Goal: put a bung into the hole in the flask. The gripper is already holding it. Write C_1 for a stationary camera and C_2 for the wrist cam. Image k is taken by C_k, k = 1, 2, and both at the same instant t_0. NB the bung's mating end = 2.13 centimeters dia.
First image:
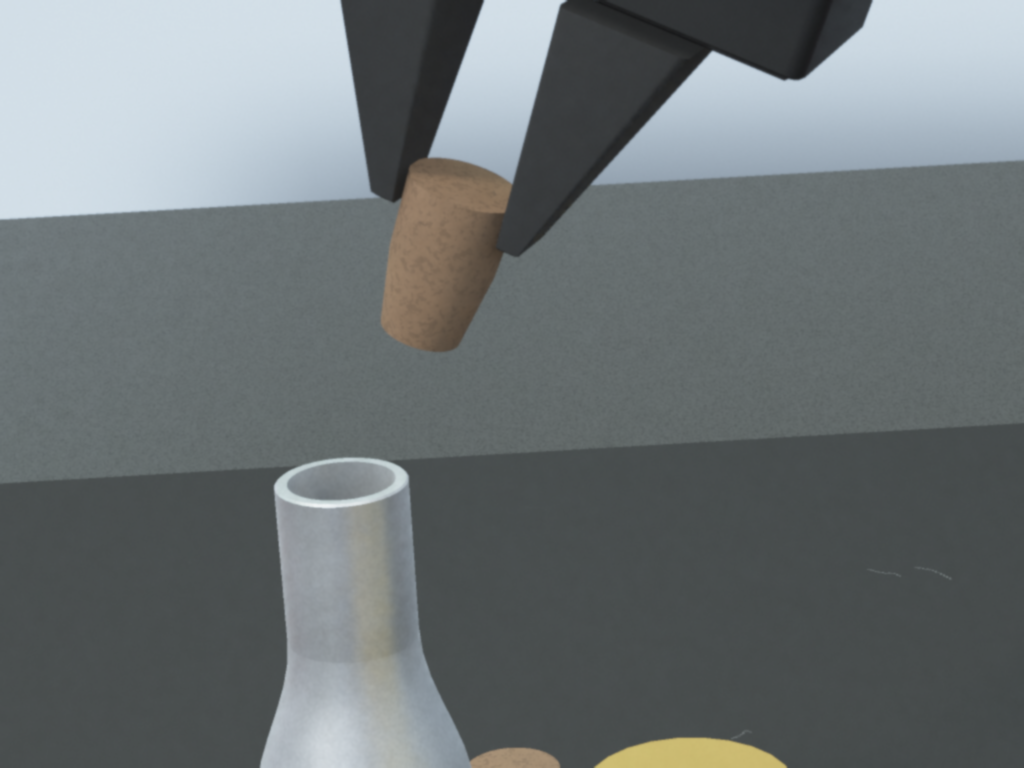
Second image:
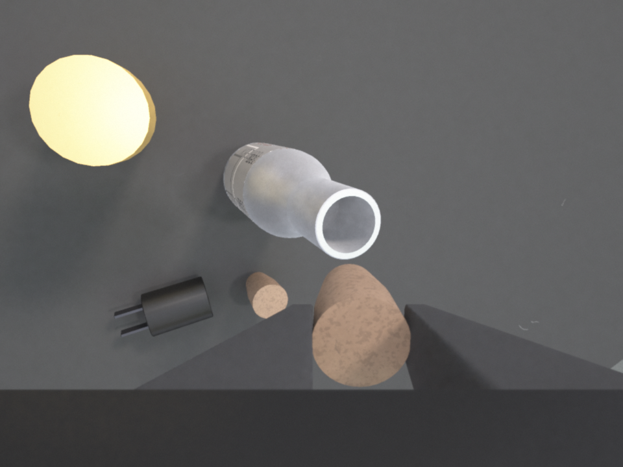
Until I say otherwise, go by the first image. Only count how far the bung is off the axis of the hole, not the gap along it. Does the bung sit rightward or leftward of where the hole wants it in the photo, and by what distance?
Rightward, 17.7 mm

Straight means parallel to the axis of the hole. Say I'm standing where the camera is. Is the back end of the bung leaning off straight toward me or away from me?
Toward

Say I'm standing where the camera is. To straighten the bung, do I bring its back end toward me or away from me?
Away

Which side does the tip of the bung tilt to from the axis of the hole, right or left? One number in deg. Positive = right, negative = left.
-18.8

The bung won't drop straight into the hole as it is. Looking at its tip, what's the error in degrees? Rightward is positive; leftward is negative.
-18.8°

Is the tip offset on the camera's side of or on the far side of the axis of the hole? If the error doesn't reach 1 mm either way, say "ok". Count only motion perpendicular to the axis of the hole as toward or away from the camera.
far side

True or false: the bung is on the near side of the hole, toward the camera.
False
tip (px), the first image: [420, 330]
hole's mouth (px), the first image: [341, 480]
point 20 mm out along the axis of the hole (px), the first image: [333, 385]
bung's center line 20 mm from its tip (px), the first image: [448, 241]
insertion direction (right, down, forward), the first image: [0.05, 0.95, 0.32]
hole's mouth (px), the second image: [349, 225]
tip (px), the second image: [348, 289]
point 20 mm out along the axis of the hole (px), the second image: [377, 239]
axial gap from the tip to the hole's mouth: 28.2 mm
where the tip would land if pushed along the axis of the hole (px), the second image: [314, 261]
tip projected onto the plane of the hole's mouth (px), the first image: [429, 465]

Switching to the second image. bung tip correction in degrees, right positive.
-21.4

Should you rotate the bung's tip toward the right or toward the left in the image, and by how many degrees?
Toward the left, 21.4°
